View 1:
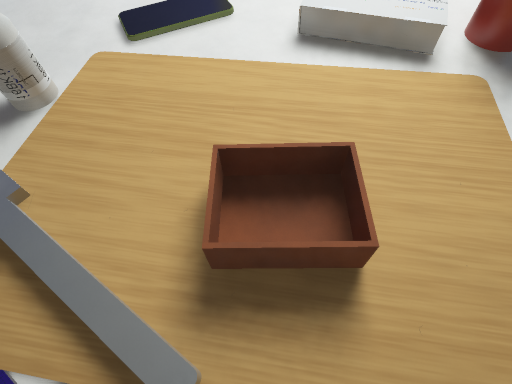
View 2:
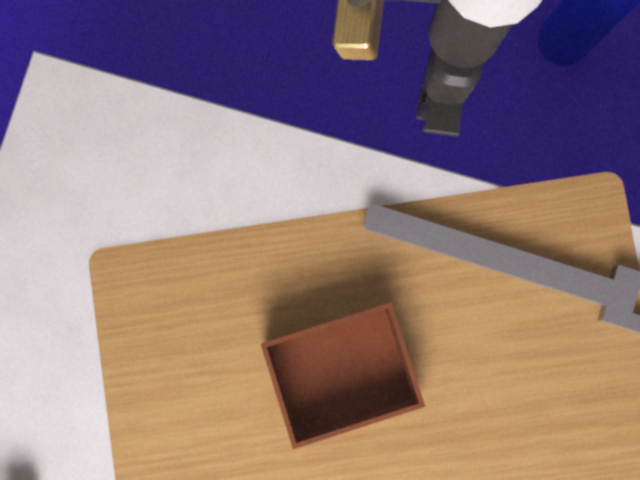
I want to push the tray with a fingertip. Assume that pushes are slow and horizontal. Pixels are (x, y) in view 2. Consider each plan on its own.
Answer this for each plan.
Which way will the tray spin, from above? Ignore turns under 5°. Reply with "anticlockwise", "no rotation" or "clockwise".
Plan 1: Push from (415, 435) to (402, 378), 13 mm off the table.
anticlockwise
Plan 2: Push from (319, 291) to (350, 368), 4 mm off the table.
clockwise
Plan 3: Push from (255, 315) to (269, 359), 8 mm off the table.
anticlockwise
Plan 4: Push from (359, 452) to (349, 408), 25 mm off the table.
no rotation
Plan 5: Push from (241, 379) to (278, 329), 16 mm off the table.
clockwise
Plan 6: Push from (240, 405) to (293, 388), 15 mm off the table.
no rotation
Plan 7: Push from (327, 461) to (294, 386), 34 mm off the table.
clockwise
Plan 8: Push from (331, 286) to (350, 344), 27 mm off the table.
clockwise
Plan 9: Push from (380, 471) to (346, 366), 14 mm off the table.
anticlockwise
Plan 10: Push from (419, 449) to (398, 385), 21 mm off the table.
anticlockwise
